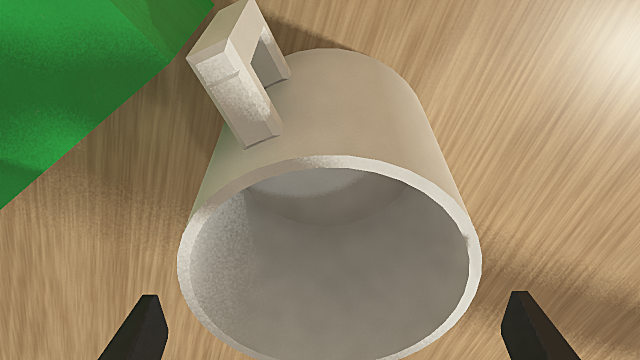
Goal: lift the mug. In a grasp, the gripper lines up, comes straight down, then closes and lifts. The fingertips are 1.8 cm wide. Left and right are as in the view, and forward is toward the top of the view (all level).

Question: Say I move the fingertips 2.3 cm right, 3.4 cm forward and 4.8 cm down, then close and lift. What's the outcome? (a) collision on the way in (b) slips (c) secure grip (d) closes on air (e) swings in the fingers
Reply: a

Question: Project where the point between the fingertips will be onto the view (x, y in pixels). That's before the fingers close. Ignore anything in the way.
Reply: [406, 114]

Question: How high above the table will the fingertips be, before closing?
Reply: 4.4 cm
